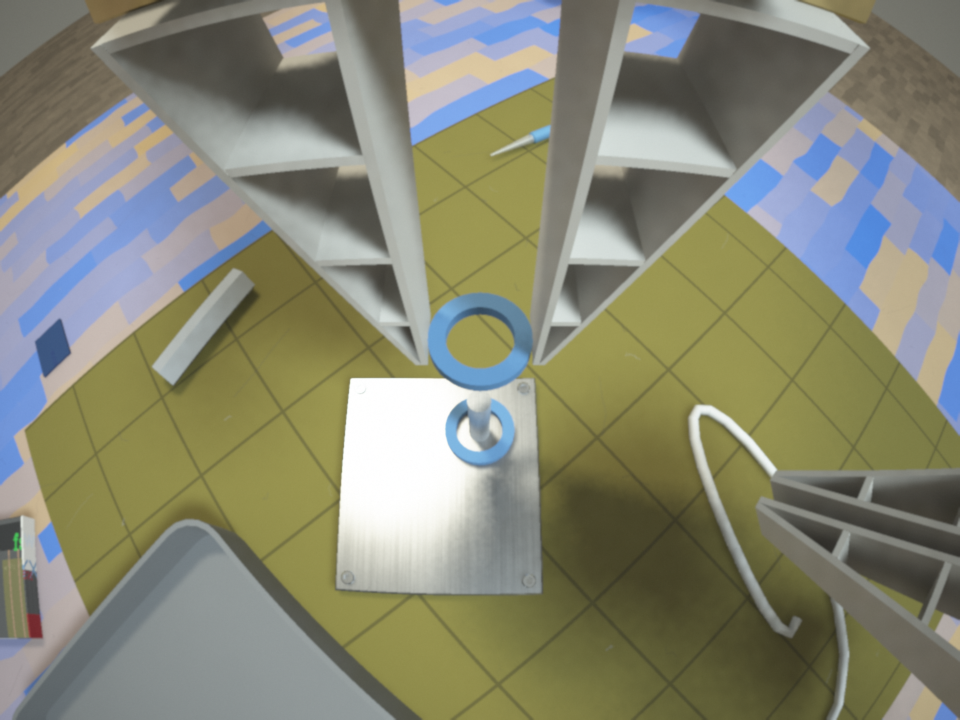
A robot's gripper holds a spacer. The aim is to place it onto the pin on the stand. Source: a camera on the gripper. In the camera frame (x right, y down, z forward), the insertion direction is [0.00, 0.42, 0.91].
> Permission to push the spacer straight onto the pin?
Yes. It's lined up and straight, so guide it straight on.

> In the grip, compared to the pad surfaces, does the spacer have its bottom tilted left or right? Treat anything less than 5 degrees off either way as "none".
none

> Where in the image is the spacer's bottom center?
[480, 344]

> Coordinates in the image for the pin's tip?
[479, 400]

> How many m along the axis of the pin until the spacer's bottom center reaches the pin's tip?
0.0402 m

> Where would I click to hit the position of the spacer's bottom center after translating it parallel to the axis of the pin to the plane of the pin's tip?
[480, 397]
